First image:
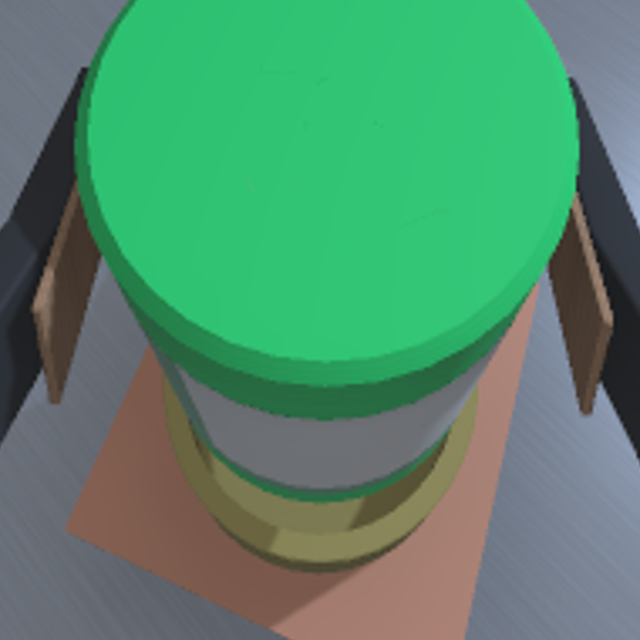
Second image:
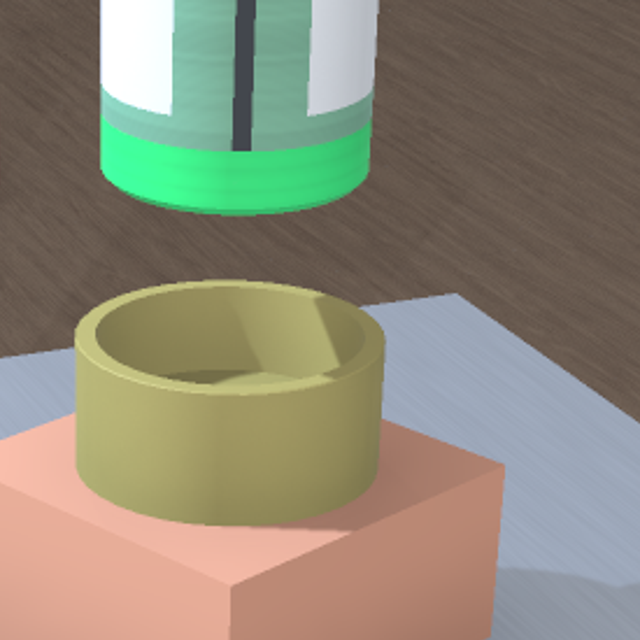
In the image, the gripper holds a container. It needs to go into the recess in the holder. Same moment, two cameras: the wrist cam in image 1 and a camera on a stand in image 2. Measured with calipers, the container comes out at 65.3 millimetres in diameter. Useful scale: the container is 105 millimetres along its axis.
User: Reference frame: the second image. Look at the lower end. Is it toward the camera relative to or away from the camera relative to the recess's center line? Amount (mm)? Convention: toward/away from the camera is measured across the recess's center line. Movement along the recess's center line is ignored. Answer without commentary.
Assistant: 0 mm
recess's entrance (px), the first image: (321, 367)
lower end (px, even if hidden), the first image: (322, 322)
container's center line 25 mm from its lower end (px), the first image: (323, 286)
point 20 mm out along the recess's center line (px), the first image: (321, 346)
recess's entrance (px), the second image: (229, 333)
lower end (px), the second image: (234, 174)
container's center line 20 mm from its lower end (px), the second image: (236, 92)
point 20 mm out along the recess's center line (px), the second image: (232, 257)
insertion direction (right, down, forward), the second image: [0.00, 0.85, 0.52]
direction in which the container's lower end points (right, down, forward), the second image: [0.00, 0.85, 0.52]
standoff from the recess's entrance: 41 mm
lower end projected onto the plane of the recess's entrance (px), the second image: (229, 333)
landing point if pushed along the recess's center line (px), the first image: (321, 367)
